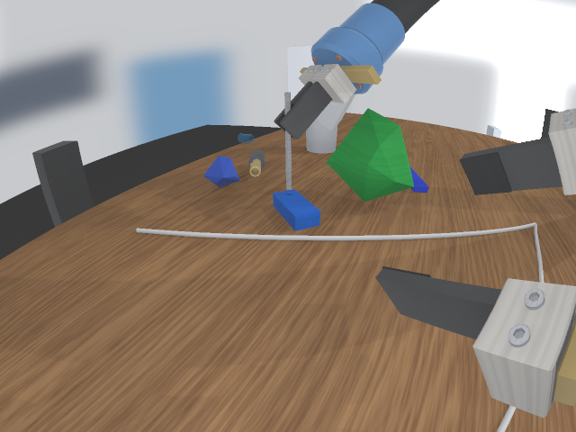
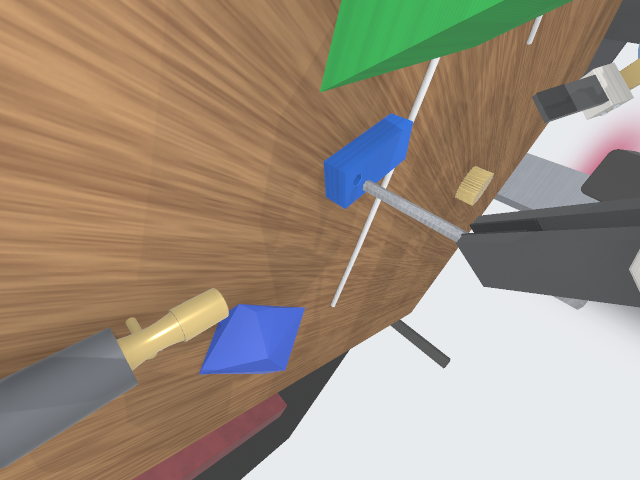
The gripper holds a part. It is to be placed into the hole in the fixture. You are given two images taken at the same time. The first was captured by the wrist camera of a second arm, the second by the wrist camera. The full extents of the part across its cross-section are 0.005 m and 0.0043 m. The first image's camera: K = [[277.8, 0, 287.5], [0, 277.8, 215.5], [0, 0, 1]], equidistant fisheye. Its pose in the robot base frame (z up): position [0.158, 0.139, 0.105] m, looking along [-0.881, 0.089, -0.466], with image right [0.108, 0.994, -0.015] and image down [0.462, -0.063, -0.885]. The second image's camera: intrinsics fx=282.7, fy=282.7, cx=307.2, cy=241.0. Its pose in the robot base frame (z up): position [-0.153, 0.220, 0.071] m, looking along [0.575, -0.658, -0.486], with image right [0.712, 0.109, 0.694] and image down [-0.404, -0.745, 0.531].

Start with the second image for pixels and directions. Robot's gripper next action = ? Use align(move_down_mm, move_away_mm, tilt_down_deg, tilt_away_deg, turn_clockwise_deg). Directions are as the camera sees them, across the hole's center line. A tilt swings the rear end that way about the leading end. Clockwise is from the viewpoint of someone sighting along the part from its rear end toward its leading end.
align(-0.2, 0.1, 0, 0, 0)
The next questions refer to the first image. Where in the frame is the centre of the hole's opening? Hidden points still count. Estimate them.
(289, 194)
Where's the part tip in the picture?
(289, 189)
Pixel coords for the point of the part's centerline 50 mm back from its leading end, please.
(288, 130)
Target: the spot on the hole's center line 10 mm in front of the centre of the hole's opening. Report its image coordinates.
(289, 183)
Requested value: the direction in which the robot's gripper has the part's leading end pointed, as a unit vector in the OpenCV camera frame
[0.01, 0.88, 0.47]
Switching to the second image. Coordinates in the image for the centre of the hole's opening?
(357, 180)
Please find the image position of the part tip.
(365, 184)
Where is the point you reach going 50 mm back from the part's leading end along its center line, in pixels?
(481, 248)
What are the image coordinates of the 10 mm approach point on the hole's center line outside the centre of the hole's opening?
(376, 190)
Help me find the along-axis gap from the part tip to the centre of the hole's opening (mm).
4.4 mm
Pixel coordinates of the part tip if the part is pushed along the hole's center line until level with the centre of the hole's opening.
(357, 180)
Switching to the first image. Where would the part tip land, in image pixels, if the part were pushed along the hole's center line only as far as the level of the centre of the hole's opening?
(289, 194)
